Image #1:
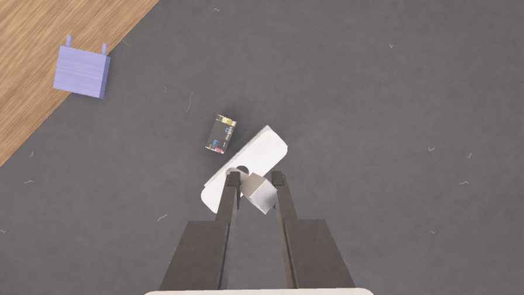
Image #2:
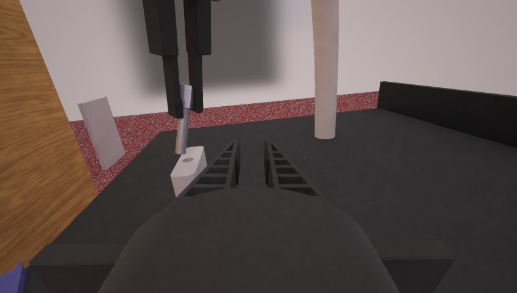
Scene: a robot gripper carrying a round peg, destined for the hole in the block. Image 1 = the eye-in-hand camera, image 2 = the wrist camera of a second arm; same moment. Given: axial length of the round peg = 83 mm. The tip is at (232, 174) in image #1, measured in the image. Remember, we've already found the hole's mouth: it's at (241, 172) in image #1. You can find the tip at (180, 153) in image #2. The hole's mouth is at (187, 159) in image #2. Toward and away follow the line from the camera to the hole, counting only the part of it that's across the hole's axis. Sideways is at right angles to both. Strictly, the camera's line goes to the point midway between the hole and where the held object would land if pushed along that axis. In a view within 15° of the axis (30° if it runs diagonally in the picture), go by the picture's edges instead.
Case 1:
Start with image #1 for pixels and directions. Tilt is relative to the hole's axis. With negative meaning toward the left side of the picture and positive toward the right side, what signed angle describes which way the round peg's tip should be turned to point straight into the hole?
+19°
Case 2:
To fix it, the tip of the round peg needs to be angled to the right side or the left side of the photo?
It needs to be angled to the right side.
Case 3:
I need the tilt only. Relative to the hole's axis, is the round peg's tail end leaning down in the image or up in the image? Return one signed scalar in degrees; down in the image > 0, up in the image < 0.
+1
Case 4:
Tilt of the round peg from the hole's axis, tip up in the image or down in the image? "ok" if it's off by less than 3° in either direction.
ok
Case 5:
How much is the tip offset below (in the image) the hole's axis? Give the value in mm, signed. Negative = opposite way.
-1
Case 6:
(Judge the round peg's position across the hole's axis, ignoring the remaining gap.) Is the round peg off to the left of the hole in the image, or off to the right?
It's off to the left.
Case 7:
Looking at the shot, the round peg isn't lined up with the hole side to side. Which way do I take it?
Right
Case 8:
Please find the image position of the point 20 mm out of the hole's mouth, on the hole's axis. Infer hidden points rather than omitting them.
(240, 176)
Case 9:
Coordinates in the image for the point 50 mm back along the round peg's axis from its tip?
(249, 185)
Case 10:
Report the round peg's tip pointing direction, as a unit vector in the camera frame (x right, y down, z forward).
[-0.32, -0.08, 0.94]
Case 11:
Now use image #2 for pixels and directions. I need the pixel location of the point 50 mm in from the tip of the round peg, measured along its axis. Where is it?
(184, 112)
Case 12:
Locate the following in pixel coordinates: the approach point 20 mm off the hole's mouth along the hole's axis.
(184, 145)
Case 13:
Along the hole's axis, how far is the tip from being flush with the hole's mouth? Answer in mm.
12 mm
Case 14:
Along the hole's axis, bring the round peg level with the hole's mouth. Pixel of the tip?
(182, 162)
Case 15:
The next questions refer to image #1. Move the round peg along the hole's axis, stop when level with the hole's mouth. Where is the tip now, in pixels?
(233, 172)
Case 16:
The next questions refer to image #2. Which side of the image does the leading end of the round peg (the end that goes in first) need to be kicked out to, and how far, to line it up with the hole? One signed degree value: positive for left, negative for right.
-16°
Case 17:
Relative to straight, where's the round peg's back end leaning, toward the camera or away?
It's leaning away from the camera.
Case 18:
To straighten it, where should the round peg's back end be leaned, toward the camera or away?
It should be leaned toward the camera.
